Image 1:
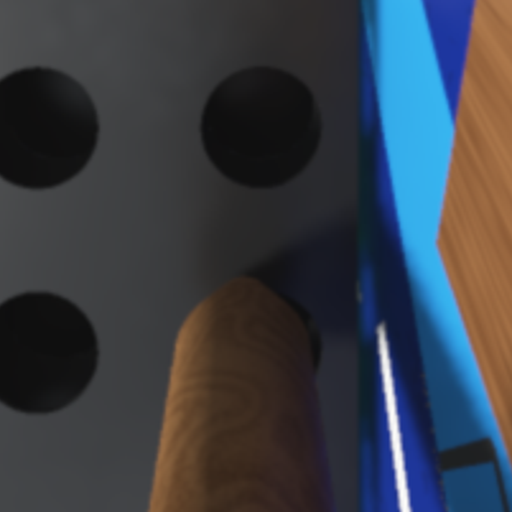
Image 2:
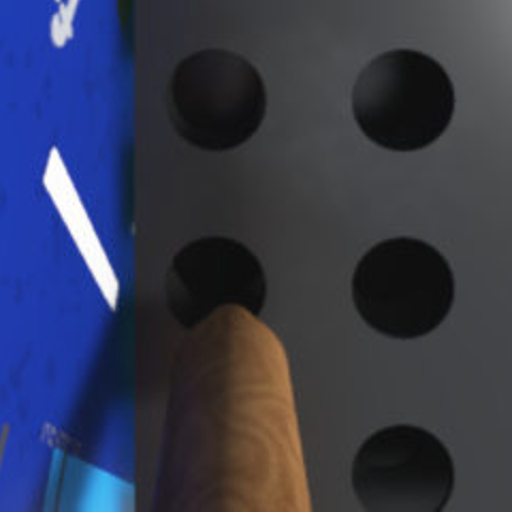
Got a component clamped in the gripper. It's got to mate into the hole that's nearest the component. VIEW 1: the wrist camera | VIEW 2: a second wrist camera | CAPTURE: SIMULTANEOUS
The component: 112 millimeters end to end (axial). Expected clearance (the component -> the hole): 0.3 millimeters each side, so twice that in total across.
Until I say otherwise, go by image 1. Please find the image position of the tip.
(243, 304)
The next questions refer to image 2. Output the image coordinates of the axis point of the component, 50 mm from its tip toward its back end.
(231, 503)
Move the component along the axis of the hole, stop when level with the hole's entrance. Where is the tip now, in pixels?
(230, 327)
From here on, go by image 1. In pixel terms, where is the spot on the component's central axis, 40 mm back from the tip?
(243, 456)
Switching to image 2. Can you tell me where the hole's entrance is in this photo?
(215, 287)
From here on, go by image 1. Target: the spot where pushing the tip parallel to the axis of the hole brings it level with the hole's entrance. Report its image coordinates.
(243, 304)
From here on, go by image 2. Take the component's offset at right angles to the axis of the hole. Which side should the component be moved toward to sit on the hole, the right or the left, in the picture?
left
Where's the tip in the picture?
(230, 327)
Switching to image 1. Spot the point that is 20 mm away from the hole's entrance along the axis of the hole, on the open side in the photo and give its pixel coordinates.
(265, 422)
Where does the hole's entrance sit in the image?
(261, 351)
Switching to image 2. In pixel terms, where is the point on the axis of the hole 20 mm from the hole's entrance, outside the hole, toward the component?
(212, 334)
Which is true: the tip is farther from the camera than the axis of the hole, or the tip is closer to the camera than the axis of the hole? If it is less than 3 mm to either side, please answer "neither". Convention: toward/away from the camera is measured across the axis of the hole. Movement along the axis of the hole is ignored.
Farther
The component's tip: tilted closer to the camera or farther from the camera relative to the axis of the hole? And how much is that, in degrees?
Farther, 0.2 degrees
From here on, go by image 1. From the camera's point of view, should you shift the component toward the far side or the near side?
The far side
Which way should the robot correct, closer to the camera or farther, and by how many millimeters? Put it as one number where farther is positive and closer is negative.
+11.1 mm
